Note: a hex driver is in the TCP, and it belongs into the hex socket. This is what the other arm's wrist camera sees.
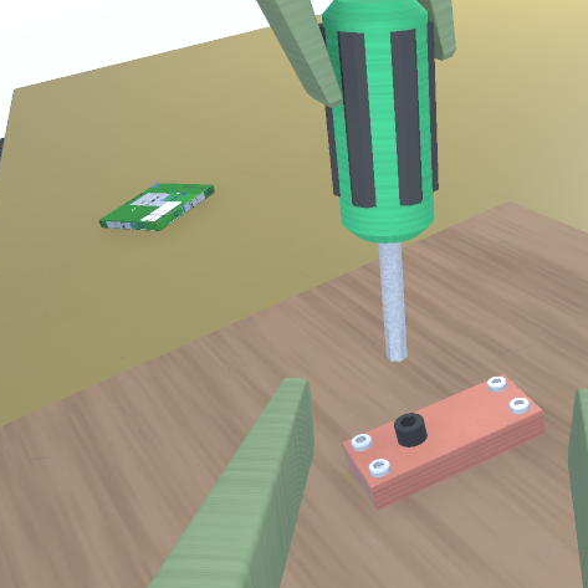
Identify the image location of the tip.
(396, 357)
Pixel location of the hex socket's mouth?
(408, 421)
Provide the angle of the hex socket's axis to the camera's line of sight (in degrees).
53°
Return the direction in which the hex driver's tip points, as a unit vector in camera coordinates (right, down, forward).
[0.01, 0.85, 0.53]
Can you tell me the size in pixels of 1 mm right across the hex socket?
3.1
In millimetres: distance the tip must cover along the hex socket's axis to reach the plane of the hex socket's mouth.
44.3 mm
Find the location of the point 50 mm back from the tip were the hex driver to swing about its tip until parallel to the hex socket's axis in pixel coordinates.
(353, 178)
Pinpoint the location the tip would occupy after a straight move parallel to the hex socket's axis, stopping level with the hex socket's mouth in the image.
(426, 482)
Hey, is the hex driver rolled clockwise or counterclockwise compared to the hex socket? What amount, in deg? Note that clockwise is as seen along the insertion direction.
Hard to tell from this view: probably between 10° clockwise and 19° counterclockwise. I'd look again from closer, or from another side.
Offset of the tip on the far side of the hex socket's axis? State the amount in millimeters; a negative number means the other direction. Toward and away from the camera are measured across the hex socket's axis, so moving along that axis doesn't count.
-30.9
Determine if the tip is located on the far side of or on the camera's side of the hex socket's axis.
camera's side
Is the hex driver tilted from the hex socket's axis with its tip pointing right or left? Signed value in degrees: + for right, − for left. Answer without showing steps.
-8
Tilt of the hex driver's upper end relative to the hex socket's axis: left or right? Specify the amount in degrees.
right, 8°
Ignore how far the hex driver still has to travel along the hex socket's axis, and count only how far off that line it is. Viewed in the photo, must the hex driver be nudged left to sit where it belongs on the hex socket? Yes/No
Yes
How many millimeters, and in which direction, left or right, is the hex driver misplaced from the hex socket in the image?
1.1 mm, right
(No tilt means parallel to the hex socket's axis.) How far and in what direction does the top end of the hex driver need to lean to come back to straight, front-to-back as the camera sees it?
2° toward the camera
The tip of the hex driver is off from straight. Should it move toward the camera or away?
away
